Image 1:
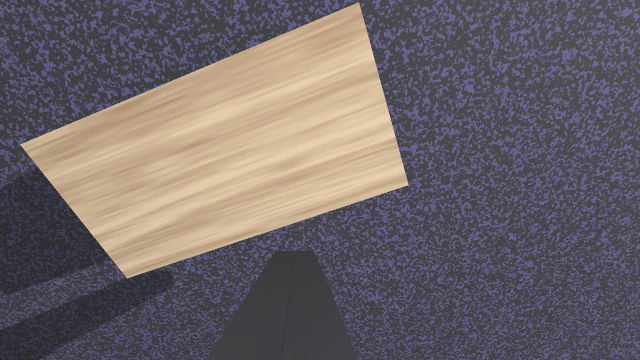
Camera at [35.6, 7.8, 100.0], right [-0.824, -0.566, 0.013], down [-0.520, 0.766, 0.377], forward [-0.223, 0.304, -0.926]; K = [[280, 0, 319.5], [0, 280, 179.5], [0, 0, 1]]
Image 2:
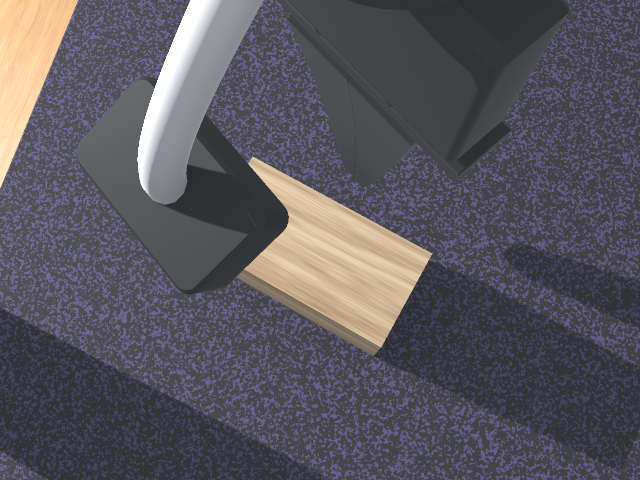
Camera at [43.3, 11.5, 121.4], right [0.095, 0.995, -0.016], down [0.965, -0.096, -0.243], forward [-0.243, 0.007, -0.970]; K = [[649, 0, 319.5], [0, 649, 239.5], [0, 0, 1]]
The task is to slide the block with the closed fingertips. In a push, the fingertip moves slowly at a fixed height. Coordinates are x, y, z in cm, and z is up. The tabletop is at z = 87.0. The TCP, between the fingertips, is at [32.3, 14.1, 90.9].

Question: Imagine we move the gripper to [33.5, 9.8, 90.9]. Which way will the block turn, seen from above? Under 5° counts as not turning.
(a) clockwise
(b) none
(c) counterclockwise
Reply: c

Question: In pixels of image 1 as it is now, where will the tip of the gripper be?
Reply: [334, 158]

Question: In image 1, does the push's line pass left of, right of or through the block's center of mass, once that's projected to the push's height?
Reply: Right of it
